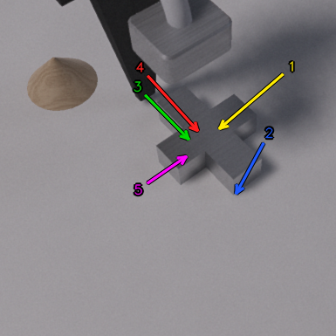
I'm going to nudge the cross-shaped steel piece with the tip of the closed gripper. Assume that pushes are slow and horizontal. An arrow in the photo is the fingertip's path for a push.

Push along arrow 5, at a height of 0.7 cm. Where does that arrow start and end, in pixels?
From [148, 182] to [185, 156]

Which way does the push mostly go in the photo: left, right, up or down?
right

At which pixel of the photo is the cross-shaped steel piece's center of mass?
[208, 138]

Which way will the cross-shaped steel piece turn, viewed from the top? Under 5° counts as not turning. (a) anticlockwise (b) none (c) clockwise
b
